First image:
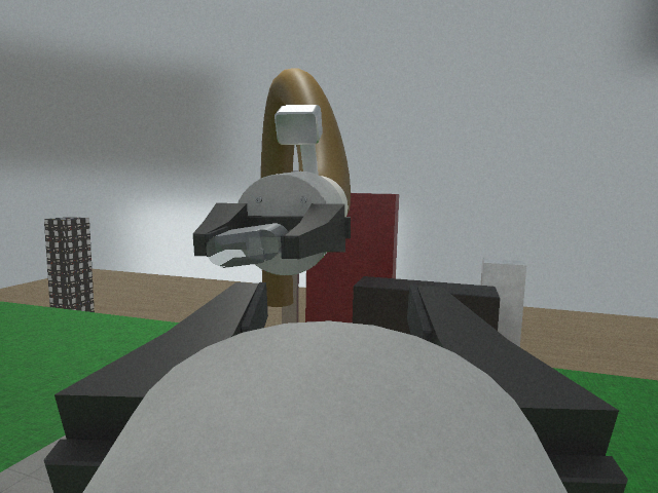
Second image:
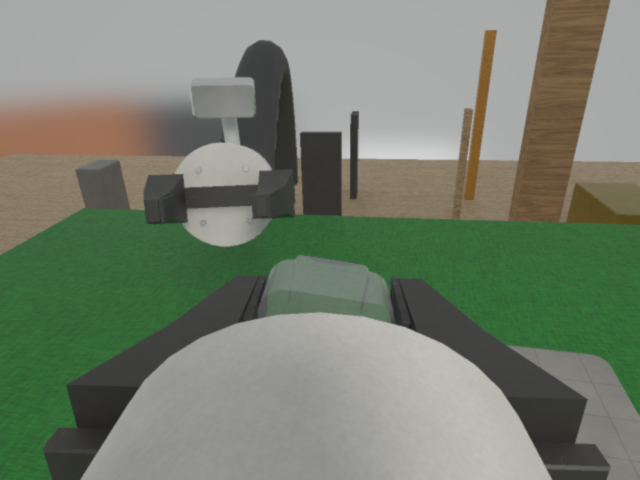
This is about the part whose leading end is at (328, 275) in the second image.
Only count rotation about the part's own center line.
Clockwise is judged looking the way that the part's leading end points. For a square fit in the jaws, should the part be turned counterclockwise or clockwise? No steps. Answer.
counterclockwise
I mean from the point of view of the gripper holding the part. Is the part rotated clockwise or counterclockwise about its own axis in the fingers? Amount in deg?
clockwise, 8.8°
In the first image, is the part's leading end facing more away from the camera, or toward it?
toward
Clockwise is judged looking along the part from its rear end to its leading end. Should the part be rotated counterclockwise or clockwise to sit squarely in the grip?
counterclockwise
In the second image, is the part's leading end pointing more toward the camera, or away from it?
away
